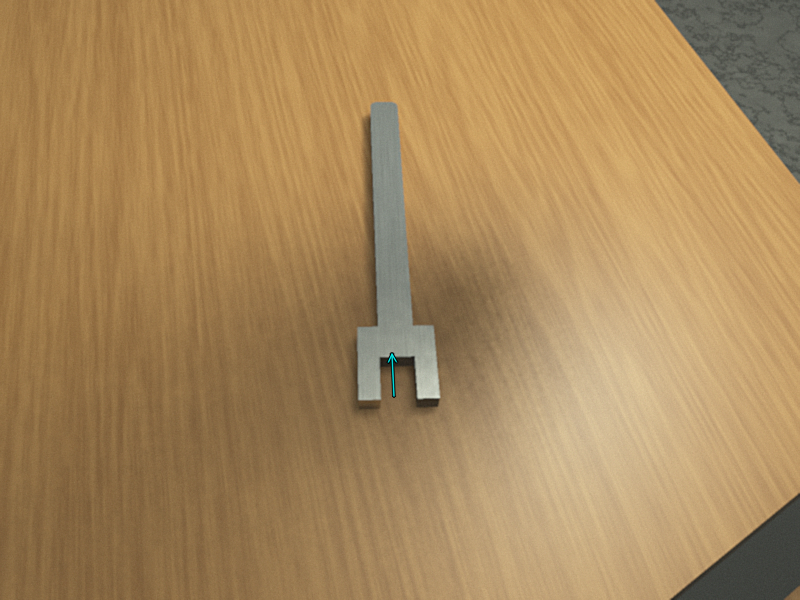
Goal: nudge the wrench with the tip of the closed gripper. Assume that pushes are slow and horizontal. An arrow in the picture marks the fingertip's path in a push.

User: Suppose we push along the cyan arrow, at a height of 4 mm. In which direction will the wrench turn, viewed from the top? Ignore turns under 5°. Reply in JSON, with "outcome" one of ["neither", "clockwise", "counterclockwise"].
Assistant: {"outcome": "neither"}
